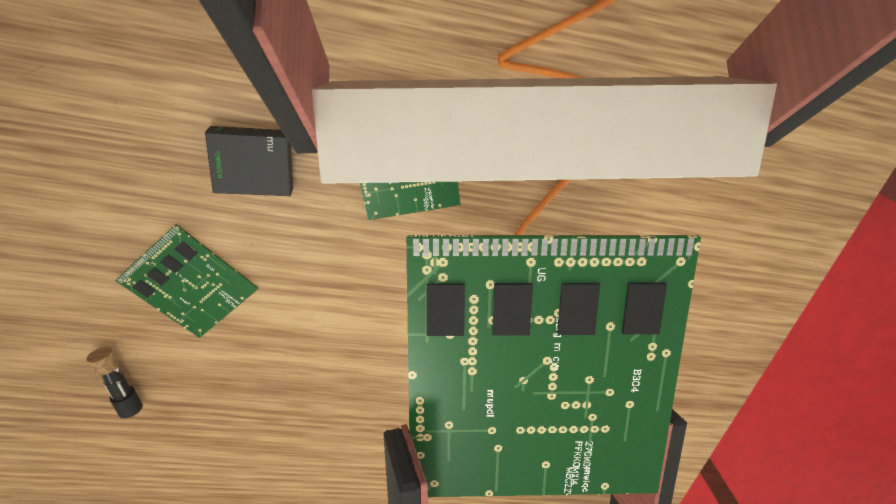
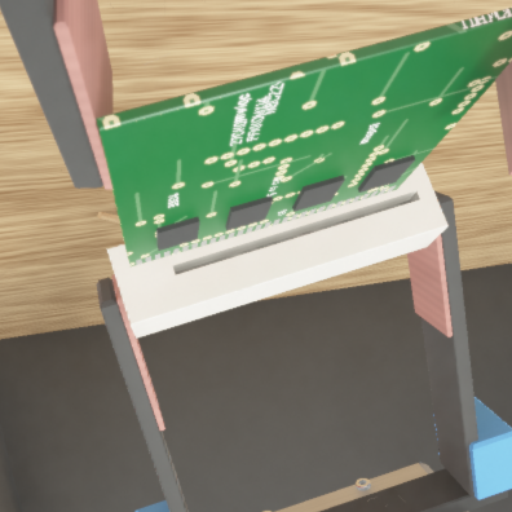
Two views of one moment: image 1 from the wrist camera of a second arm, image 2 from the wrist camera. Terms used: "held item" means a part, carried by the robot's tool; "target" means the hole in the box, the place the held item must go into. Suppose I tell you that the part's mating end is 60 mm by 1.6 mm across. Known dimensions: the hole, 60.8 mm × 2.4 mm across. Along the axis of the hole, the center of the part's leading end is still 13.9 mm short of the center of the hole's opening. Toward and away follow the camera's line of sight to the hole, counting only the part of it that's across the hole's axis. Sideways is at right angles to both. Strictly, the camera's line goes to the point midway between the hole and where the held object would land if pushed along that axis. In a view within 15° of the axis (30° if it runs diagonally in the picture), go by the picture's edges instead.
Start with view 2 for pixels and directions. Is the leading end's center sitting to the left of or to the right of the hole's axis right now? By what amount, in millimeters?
left, 8 mm

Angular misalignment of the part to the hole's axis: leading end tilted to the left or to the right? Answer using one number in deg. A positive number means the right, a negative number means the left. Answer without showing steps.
-3

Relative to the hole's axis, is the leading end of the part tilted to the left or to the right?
left

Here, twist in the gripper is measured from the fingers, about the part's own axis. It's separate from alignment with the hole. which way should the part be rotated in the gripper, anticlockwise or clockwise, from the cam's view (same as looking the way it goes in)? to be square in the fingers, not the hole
clockwise

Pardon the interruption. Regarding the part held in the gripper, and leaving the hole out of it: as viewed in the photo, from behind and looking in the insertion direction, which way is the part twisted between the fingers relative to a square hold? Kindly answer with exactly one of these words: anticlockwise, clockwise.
anticlockwise

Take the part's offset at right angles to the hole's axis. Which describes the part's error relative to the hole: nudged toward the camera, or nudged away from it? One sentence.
It's nudged toward the camera.

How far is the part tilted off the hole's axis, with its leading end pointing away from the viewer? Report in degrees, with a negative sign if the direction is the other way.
+1

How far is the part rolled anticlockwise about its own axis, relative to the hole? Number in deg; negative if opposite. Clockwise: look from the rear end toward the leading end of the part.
-1

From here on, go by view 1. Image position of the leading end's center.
(554, 235)

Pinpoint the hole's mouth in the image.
(508, 168)

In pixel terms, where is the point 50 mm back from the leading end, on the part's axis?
(538, 440)

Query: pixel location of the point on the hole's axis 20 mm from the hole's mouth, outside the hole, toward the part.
(505, 264)

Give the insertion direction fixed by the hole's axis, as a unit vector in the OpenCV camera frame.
[-0.01, -0.93, -0.37]

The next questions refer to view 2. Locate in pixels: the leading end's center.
(265, 224)

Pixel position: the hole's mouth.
(298, 232)

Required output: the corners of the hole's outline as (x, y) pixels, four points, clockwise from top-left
(173, 265), (415, 191), (419, 200), (176, 274)

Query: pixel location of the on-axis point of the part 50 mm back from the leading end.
(312, 117)

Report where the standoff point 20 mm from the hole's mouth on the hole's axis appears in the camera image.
(312, 199)

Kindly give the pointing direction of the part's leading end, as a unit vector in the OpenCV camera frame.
[-0.05, 0.16, 0.99]

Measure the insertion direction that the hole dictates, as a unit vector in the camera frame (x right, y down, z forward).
[-0.02, 0.20, 0.98]

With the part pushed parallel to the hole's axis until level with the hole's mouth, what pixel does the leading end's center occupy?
(259, 244)

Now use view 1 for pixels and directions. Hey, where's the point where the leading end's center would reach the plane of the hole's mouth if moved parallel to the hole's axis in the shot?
(558, 168)

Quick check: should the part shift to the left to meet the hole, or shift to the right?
It should shift to the left.

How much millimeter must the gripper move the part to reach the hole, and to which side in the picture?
10 mm to the left
